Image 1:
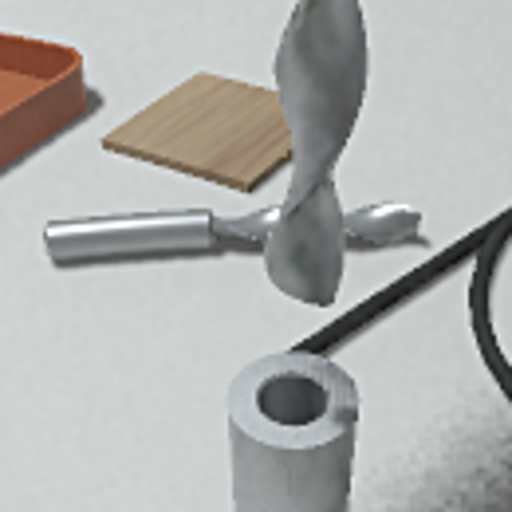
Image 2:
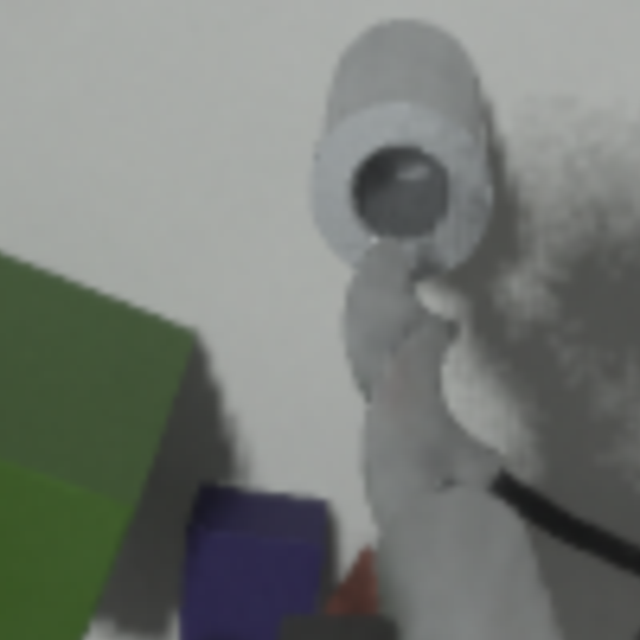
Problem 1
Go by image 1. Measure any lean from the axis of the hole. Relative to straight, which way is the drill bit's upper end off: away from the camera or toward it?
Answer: Its upper end is off away from the camera.
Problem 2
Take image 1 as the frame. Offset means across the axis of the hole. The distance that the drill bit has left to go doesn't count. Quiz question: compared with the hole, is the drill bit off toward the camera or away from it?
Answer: Toward it
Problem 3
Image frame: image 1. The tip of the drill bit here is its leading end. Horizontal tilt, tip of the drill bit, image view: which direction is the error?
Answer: Left
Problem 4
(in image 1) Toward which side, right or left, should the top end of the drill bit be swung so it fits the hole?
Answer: left
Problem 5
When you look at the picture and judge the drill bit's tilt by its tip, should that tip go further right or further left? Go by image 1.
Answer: The tip should go further right.
